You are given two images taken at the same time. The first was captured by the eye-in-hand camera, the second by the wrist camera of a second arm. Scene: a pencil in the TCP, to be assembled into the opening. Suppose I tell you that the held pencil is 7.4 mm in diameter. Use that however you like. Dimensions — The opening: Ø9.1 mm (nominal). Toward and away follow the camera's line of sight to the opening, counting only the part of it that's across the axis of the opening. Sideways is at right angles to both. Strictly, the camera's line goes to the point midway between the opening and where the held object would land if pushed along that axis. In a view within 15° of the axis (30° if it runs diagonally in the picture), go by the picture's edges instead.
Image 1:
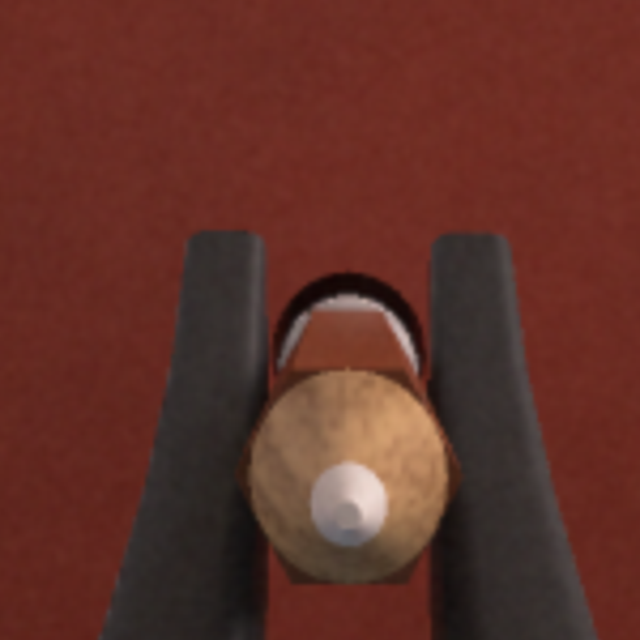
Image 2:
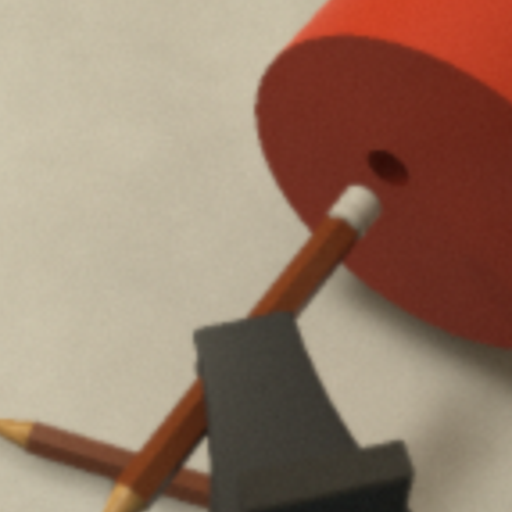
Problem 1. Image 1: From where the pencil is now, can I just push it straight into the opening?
Yes. It's lined up and straight, so slide it straight in.
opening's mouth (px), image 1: (348, 353)
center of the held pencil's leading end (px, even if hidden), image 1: (348, 366)
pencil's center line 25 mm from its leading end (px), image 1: (348, 392)
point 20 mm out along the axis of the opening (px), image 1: (348, 370)
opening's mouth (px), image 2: (388, 168)
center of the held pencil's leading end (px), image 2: (366, 197)
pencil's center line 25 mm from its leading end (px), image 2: (291, 293)
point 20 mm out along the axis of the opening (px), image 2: (330, 241)
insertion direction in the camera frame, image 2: [0.53, -0.70, 0.48]
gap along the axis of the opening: 8.1 mm
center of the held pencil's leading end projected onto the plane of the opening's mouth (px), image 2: (389, 169)
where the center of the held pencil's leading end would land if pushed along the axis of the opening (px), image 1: (348, 360)
